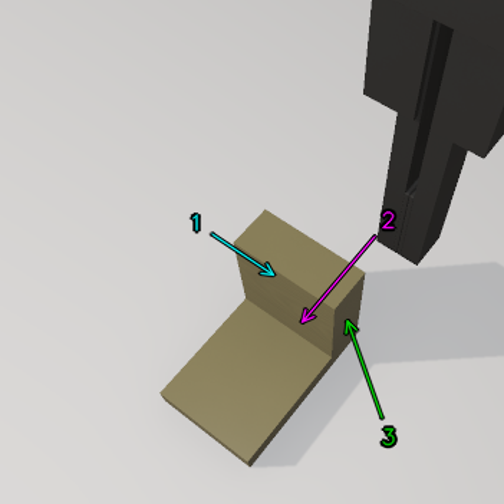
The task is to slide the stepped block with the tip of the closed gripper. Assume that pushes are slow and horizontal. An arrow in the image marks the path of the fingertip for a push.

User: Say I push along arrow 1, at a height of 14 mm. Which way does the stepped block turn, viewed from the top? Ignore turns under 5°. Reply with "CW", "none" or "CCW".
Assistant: CW
